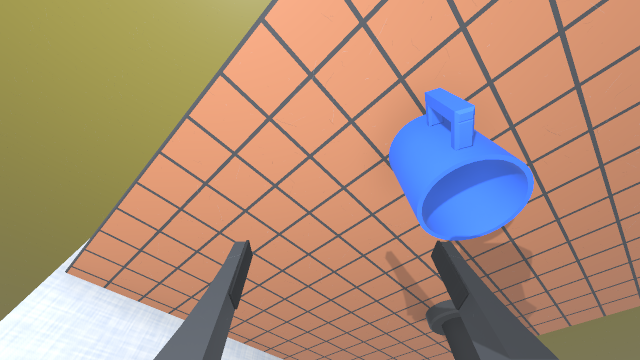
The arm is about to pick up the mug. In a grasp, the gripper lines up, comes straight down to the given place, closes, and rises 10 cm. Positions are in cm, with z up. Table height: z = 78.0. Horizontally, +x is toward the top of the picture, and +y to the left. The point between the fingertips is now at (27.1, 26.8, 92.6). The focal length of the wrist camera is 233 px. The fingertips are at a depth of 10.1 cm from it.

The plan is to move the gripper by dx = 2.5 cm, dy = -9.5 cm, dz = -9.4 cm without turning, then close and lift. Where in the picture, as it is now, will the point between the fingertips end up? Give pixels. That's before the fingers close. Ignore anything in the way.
(467, 118)

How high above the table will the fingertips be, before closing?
5.2 cm

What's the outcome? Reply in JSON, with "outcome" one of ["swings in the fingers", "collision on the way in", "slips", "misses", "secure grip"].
{"outcome": "secure grip"}
